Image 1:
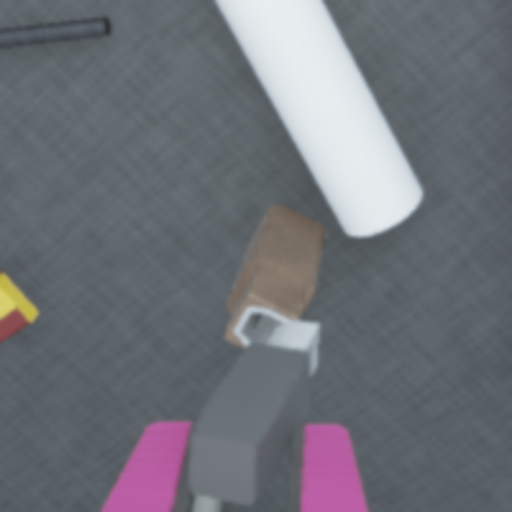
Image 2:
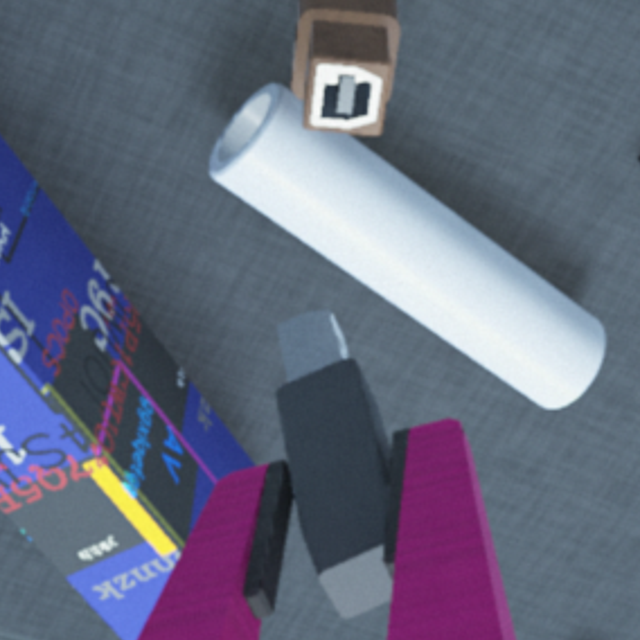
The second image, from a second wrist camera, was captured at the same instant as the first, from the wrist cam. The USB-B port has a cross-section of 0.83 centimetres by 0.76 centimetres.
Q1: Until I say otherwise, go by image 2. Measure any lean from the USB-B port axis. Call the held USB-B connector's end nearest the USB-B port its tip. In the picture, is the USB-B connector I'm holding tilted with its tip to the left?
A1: Yes
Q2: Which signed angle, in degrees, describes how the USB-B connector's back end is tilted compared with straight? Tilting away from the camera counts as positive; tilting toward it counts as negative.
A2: +4°
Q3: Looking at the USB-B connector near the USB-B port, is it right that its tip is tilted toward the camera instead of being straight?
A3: Yes
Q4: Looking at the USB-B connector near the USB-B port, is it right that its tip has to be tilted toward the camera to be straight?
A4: No
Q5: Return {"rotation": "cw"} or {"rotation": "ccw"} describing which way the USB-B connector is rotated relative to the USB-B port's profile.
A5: {"rotation": "ccw"}
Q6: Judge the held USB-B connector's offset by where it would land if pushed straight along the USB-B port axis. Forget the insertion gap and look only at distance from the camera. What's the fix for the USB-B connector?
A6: Move it toward the camera.
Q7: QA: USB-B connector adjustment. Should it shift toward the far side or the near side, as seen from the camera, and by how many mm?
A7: Near side, 20.5 mm
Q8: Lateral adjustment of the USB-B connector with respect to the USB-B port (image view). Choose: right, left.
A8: Right
